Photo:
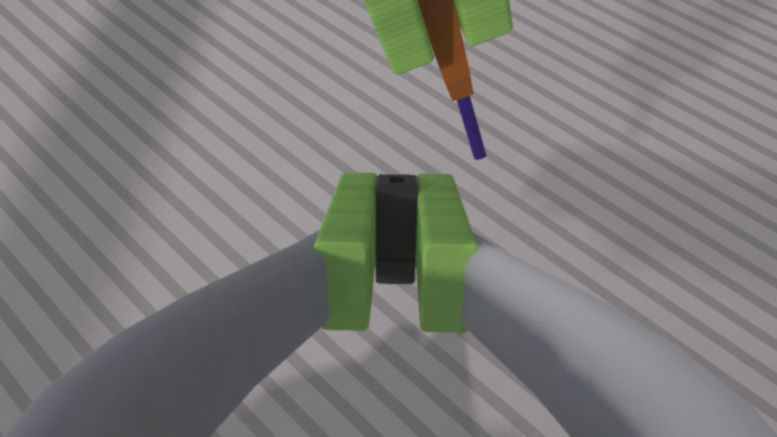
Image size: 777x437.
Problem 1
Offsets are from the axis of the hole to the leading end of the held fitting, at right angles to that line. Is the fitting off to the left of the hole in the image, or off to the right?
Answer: It's off to the right.
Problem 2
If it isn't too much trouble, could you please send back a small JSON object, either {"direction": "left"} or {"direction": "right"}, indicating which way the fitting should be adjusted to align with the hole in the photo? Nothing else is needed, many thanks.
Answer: {"direction": "left"}
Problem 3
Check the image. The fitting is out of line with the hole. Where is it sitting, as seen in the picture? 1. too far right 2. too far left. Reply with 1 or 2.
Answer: 1
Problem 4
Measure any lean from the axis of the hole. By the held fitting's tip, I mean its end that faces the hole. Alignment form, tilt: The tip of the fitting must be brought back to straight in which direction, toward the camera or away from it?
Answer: The tip must be brought back 14° toward the camera.
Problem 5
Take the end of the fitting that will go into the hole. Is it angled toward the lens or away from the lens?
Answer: Away from the lens
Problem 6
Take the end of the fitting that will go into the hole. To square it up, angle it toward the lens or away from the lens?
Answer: Toward the lens
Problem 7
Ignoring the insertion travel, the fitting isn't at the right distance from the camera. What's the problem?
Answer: It's too far from the camera.
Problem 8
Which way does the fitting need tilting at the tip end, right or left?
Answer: Left
